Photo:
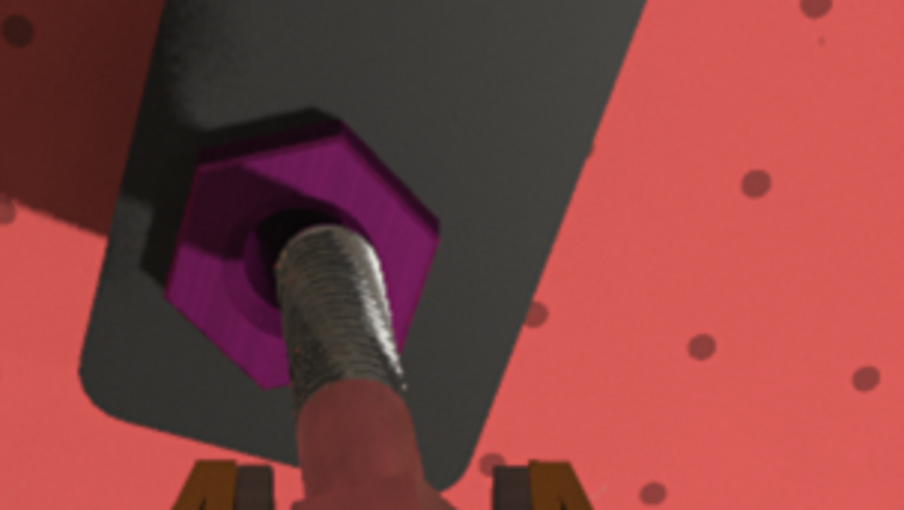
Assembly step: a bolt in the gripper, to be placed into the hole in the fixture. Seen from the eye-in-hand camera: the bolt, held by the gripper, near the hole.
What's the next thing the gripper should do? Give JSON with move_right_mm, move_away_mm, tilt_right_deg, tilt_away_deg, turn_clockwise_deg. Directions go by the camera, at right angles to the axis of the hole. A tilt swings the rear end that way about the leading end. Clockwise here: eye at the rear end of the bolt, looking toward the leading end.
{"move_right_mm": -2.1, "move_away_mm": 1.5, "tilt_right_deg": -6, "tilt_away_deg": -1, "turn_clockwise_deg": 0}

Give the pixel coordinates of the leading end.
x=327, y=270

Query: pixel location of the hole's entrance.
x=300, y=270

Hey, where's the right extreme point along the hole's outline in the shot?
x=358, y=275

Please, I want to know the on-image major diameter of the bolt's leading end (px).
99 px

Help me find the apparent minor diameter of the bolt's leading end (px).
91 px

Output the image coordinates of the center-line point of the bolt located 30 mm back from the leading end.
x=361, y=474

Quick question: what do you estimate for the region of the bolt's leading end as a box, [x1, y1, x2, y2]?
[277, 224, 376, 315]

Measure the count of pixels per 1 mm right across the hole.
12.7

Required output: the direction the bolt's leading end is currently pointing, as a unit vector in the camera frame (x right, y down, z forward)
[-0.12, -0.60, 0.79]

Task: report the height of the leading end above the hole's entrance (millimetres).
3 mm

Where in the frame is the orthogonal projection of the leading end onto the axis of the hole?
x=298, y=286

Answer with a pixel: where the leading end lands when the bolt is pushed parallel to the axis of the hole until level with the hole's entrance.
x=328, y=254

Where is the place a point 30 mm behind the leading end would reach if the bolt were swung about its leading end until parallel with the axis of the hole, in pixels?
x=316, y=464

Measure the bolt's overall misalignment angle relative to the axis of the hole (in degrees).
6 deg
